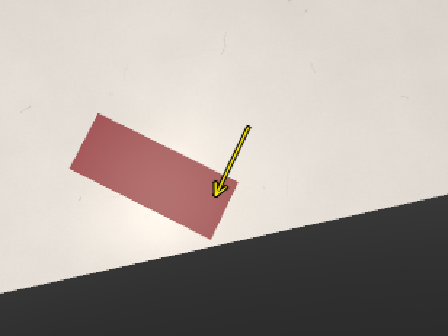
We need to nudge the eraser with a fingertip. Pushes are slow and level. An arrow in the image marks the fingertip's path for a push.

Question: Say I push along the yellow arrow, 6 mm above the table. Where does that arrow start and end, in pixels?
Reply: From (248, 127) to (215, 195)

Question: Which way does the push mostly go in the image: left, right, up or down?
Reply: down

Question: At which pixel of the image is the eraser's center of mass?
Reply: (153, 176)

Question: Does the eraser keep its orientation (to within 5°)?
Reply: No.
